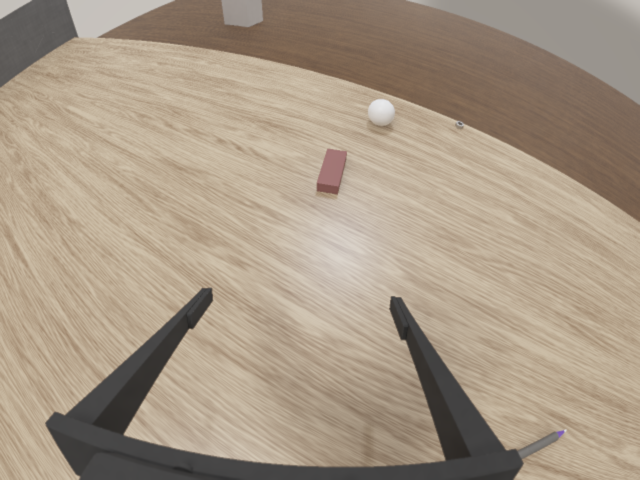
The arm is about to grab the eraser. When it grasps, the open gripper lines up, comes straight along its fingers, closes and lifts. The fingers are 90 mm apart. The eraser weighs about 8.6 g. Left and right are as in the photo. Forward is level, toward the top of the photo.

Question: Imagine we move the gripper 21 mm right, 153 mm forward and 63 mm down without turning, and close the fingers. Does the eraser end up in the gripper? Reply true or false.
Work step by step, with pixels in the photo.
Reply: Open fingertips: (282, 172) and (378, 176)
Their height above the table: 9 mm
Way in: clear.
The fingers overlap it by 8 mm from their tips.
Width at the pads: 21 mm
Once gripped, the pads press on it about 10° from head-on.
Weight: about 8.6 g
Center of mass: (332, 170)
The pads can hold that.
Answer: true

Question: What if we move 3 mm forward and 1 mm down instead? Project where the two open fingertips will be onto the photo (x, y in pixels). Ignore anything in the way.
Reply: (214, 290) and (388, 298)

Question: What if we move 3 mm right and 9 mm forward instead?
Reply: (220, 278) and (393, 286)
